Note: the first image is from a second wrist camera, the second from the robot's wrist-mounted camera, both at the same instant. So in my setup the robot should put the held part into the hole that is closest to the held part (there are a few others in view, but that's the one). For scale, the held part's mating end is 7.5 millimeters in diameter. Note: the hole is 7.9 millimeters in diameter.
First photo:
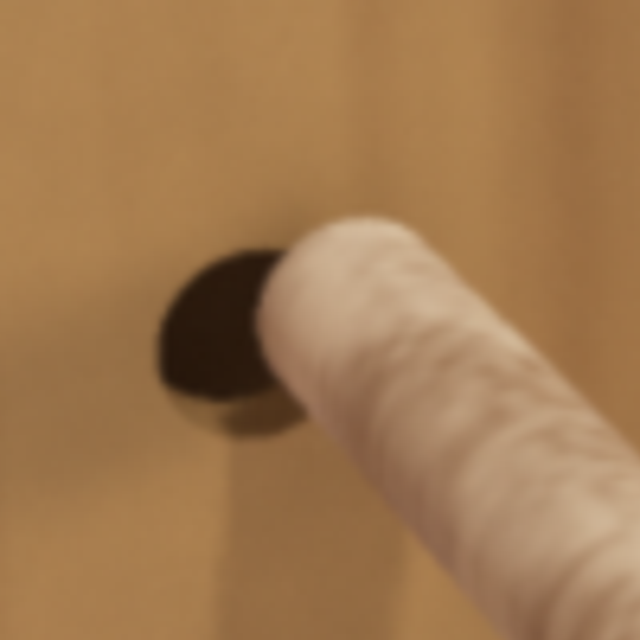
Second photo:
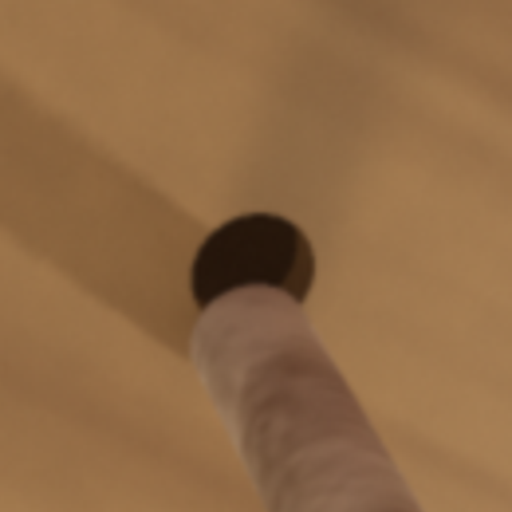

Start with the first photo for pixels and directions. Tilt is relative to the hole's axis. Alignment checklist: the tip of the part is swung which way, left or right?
left

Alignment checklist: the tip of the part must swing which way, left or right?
right
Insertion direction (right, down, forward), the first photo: [-0.14, -0.40, 0.91]
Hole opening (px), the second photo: (252, 273)
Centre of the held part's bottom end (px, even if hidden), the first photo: (348, 307)
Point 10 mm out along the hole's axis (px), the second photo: (293, 332)
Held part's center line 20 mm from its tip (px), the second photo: (324, 477)
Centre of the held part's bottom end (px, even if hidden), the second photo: (248, 337)

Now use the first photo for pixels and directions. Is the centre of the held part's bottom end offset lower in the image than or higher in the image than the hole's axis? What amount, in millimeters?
Higher, 1.8 mm

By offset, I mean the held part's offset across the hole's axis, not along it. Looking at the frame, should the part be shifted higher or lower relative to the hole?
Lower
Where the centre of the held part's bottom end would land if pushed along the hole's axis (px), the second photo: (243, 329)
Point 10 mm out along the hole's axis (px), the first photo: (321, 434)
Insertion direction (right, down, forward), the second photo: [-0.10, -0.45, 0.89]
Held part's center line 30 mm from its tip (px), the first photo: (621, 601)
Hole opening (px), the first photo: (255, 344)
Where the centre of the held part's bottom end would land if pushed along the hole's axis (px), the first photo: (339, 295)

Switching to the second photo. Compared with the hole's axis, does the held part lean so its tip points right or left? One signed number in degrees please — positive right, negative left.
1
